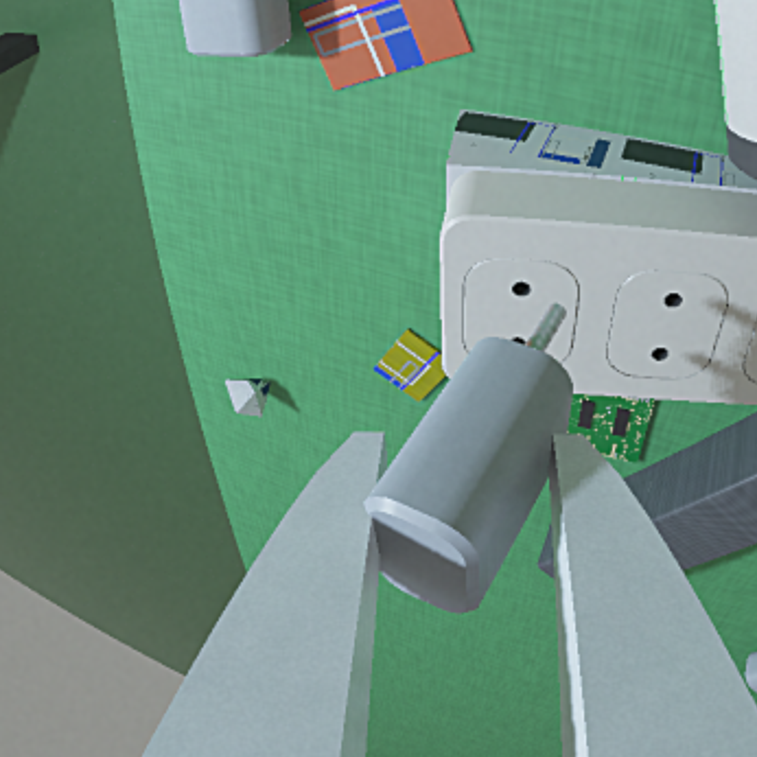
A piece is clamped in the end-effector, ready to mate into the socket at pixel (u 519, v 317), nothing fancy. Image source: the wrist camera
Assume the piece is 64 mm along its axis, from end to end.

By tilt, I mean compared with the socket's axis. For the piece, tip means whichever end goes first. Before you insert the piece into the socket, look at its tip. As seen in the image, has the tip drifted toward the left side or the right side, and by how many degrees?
The right side, 21 degrees
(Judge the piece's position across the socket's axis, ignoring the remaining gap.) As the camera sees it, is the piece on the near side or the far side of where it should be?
the near side
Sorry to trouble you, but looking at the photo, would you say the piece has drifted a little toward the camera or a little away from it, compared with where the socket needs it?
toward
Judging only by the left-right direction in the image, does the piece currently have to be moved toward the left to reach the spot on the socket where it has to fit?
Yes
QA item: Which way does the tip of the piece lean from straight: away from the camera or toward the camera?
The tip leans 3° toward the camera.
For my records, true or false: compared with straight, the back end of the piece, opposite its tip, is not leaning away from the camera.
False
